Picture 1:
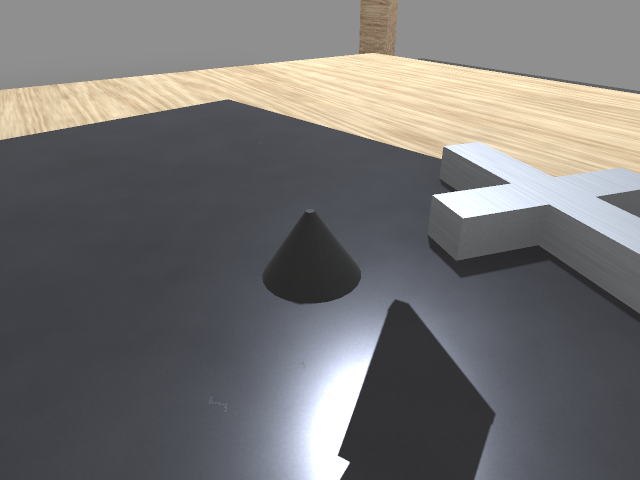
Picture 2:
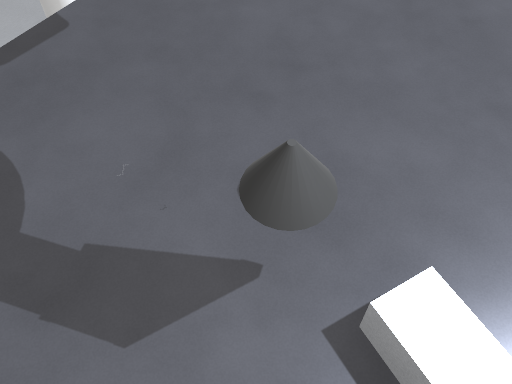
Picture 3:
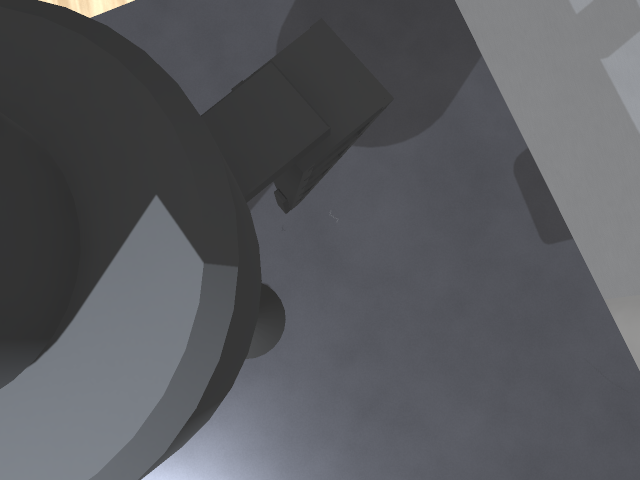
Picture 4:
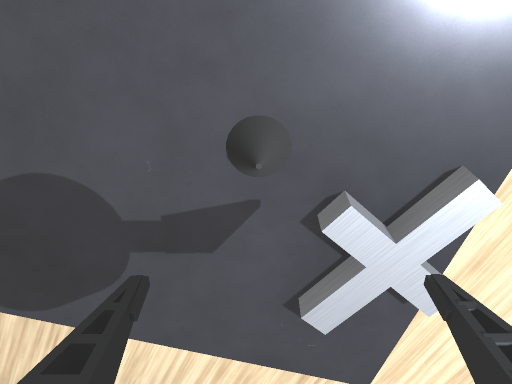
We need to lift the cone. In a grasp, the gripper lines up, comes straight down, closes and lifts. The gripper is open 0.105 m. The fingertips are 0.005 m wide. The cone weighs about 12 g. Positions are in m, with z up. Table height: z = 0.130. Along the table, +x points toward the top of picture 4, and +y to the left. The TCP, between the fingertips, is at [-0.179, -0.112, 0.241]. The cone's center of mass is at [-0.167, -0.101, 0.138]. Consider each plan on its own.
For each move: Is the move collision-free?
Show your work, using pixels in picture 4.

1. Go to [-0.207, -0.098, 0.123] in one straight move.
Path of the gripper's tip: [286, 279] to [253, 198]
Height above the table: 0.111 m to -0.007 m
After 0.094 m, a finger hits the cross-shaped steel piece at [346, 212].
Answer: No

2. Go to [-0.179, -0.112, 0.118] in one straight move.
Path of the gripper's tip: [286, 279] to [274, 156]
Height above the table: 0.111 m to -0.012 m
After 0.111 m, a finger hits the table at [358, 166].
Answer: No
